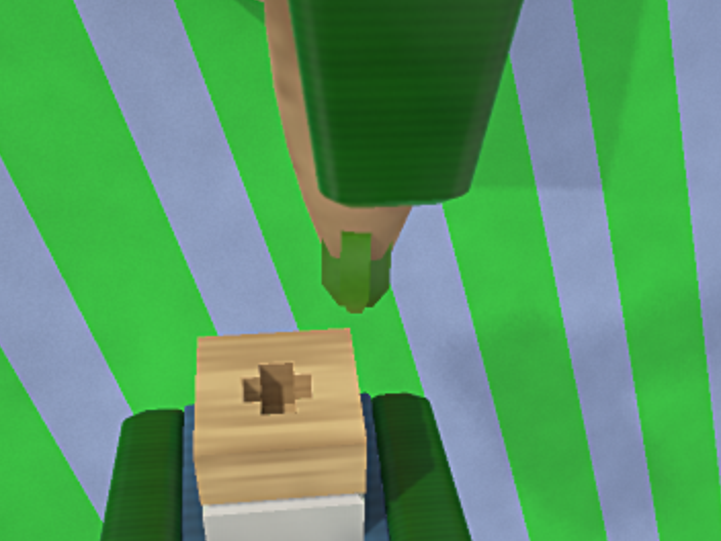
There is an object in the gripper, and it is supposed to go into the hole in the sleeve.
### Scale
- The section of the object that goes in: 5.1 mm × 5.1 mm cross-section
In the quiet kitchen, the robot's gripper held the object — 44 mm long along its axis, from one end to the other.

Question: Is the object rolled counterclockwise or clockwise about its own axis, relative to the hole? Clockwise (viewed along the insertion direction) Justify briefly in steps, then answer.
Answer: Across its leading end, its midline runs from [339, 301] to [372, 303]
Matched to the hole, that would run from [339, 303] to [372, 301]
So it's rolled about 10° clockwise
So: Clockwise
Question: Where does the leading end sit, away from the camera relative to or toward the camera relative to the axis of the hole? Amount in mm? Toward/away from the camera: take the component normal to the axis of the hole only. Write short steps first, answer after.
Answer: Leading end at [356, 302], hole at [277, 387]
Gap along the axis ≈ 8.9 mm
Pushed straight in, it lands at [354, 382]
Its miss has a component of 3.1 px away from the camera
Scale that way ≈ 8.63 px/mm
Offset = 3.1 / 8.63 = 0.4 mm
So: Away, 0.4 mm
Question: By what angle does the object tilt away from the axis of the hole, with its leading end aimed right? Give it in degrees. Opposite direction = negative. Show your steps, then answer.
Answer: Leading end at [356, 302]
10 mm back along its center line: [358, 194]
If it were straight, that would be at [358, 194]
The difference has a component of 0.0 px left
At about 14.23 px/mm, that's 0.0 / 14.23 = 0.0 mm
Its back end leans asin(0.0 / 10) = 0° that way
So: 0
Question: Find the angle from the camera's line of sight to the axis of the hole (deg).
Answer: 44°
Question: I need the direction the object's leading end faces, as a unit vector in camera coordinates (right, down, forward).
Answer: [-0.03, 0.75, 0.66]
